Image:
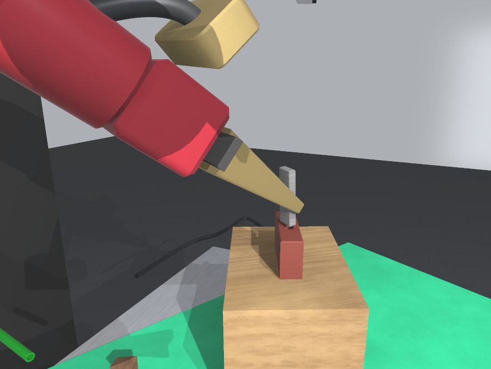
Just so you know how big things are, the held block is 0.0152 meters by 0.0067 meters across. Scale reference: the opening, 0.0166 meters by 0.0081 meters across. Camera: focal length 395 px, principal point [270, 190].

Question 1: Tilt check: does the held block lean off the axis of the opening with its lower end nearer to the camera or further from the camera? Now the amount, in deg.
4 deg further

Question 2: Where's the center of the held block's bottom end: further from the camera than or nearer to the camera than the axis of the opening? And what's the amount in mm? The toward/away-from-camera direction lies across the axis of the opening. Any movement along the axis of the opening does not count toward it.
Hard to tell from this view: probably between 9.0 mm nearer and 1.0 mm further. A closer look or another angle would help.

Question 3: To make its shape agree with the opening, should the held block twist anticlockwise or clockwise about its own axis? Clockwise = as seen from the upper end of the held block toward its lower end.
Clockwise

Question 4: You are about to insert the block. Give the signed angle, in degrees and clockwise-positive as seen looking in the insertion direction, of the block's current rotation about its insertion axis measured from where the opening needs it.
-29°

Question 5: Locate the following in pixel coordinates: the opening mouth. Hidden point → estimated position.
[288, 225]

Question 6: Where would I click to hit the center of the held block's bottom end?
[287, 223]

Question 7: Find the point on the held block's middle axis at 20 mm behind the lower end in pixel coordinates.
[287, 201]

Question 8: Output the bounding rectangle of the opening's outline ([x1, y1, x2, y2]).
[283, 222, 294, 229]

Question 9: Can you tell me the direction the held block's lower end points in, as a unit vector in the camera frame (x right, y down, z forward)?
[0.03, 0.94, 0.35]

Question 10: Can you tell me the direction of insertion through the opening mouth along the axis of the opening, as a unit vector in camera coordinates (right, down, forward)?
[-0.01, 0.96, 0.29]

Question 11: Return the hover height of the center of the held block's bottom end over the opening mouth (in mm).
2.8

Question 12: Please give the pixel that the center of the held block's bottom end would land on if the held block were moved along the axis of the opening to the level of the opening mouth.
[287, 226]

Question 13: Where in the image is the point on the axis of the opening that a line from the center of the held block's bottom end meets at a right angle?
[288, 222]
